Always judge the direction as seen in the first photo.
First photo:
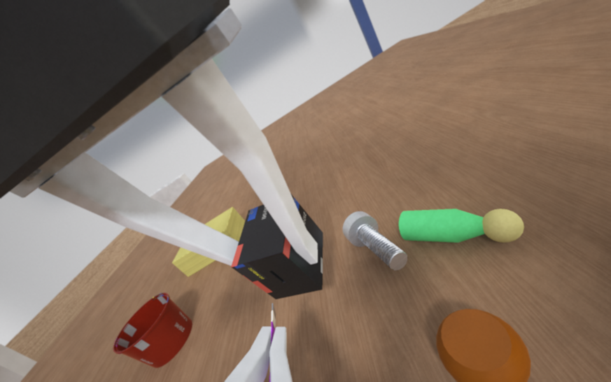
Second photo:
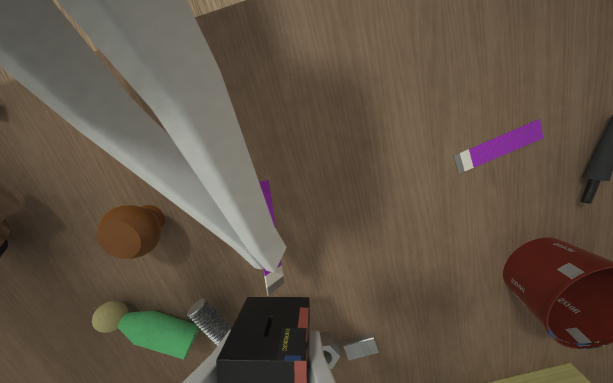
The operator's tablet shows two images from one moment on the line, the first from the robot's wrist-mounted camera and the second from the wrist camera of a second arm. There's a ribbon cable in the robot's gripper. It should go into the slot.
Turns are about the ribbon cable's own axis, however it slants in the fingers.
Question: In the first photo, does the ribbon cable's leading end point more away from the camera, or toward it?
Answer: Away
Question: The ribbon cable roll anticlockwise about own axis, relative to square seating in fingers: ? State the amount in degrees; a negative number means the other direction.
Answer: 0
